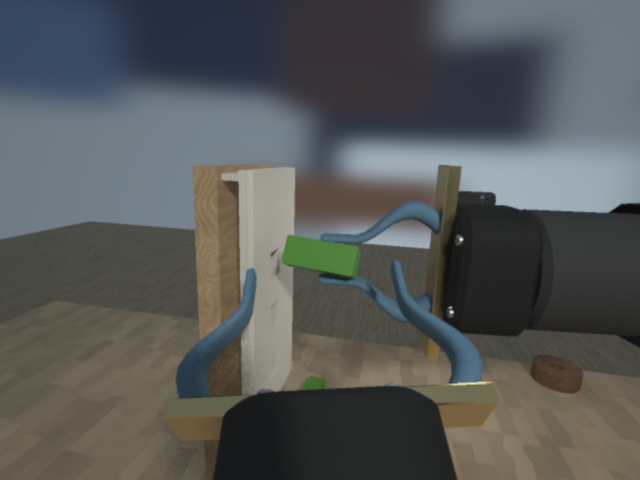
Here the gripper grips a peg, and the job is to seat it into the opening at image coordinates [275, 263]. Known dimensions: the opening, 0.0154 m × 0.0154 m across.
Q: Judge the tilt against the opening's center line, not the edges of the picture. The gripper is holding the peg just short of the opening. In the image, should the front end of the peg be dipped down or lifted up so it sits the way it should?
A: down
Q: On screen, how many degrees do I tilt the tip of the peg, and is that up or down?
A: 5°, down
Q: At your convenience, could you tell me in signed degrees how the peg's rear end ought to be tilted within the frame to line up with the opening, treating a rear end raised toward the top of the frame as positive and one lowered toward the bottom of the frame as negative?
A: +5°
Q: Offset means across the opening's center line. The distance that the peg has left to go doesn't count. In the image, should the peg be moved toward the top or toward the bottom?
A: Bottom
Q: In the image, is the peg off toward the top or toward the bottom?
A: Top
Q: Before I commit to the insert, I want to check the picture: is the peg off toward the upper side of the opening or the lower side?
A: It's off toward the upper side in the picture.
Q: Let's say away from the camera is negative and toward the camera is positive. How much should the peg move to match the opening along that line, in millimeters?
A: -13.3 mm
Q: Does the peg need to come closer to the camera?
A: No.
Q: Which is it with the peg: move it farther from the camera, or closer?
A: Move it farther from the camera, 13.3 mm.
